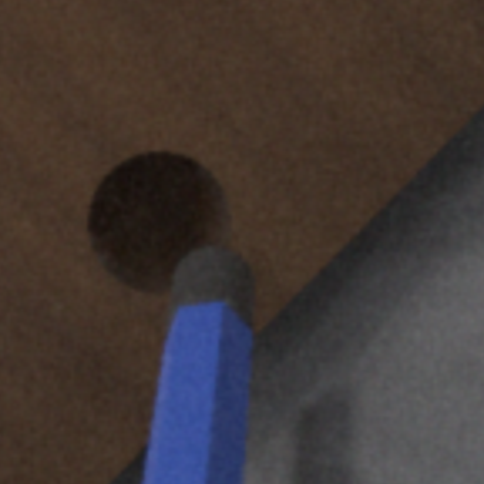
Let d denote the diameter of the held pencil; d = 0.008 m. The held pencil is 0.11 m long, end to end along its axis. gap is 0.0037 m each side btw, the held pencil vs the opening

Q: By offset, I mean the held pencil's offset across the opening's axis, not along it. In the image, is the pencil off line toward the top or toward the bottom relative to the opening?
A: Toward the bottom
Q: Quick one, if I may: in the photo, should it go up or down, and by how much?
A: Up, 2.5 mm
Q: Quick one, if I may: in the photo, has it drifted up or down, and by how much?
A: Down, 2.5 mm
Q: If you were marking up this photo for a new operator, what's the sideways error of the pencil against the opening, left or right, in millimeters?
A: Right, 3.0 mm
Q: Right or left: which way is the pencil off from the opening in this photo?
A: It's off to the right.
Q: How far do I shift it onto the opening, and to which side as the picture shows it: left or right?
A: 3.0 mm to the left
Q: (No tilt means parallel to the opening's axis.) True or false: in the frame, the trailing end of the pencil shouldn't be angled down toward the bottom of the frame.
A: True
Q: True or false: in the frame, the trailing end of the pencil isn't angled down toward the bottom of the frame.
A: False
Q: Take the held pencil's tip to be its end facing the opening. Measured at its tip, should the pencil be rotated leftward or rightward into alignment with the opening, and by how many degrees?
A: Leftward, 14°
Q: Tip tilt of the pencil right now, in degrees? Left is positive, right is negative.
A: -14°
